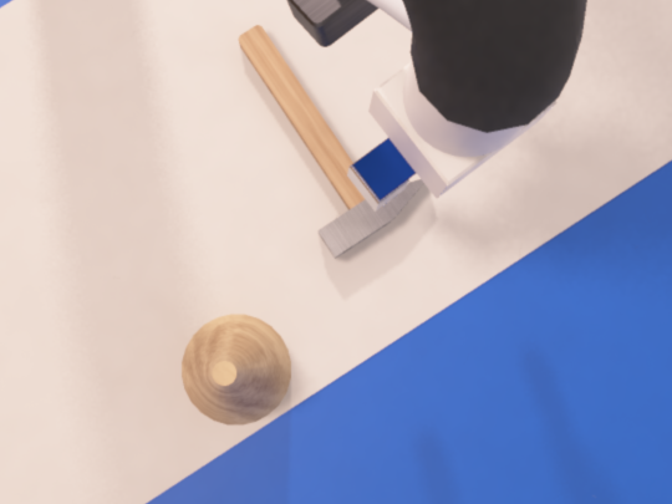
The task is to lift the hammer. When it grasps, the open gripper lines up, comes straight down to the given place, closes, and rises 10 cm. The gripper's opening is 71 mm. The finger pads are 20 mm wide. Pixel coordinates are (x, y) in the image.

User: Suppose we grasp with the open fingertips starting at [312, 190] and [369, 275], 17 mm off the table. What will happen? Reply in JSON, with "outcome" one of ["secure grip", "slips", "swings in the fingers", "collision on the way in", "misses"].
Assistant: {"outcome": "secure grip"}
